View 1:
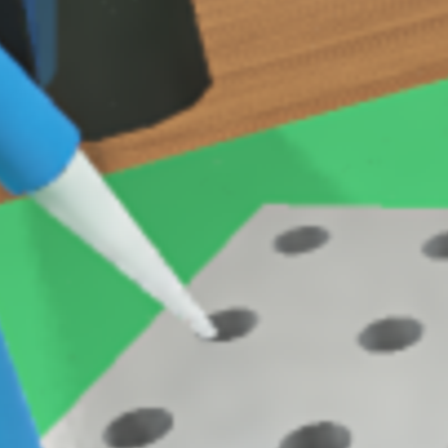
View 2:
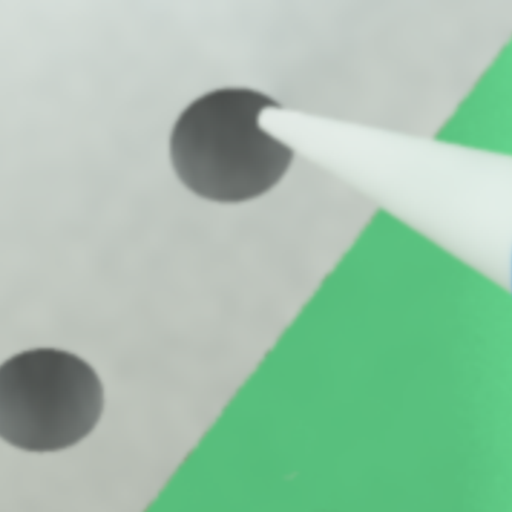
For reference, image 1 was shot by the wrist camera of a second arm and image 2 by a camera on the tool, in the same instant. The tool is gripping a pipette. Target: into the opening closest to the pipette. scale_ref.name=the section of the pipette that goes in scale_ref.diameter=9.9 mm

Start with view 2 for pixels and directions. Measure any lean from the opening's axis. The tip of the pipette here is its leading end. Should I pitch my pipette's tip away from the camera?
No.
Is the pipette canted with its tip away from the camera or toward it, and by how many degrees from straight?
Tip away from the camera, 2.1°
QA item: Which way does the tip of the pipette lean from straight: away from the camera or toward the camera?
The tip leans 2.1° away from the camera.
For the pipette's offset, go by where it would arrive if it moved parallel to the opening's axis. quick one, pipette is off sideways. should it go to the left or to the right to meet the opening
to the left
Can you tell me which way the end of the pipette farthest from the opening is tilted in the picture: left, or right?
Right
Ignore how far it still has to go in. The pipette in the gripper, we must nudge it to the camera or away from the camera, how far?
Away from the camera, 1.6 mm.
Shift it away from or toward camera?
Away
